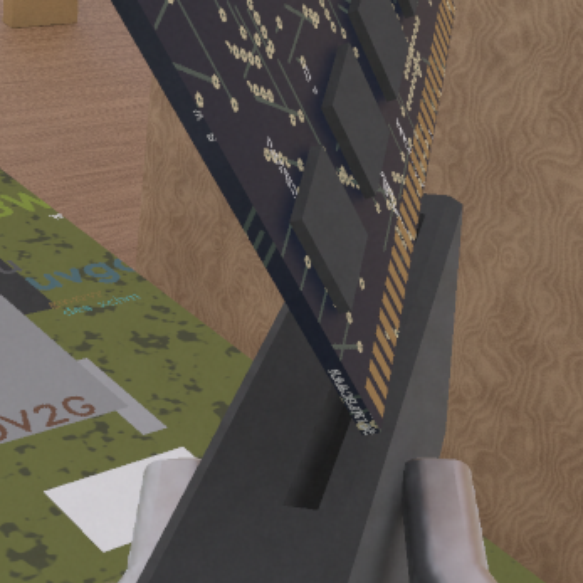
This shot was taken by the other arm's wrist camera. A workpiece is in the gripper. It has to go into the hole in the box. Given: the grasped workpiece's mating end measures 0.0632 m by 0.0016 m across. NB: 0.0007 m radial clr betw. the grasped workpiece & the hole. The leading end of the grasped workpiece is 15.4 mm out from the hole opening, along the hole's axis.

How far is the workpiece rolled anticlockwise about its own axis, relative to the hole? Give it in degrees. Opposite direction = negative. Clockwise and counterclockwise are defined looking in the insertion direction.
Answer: -1
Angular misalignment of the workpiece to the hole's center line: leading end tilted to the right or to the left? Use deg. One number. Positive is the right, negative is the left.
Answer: 23
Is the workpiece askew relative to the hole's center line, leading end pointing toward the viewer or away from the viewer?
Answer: away
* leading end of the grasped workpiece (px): (417, 189)
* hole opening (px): (368, 330)
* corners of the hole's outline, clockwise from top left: (401, 211), (425, 213), (318, 510), (282, 505)
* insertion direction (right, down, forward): [-0.01, 0.84, 0.54]
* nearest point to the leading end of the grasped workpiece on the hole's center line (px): (373, 186)
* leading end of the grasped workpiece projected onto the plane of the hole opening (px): (409, 333)
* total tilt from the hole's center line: 27°
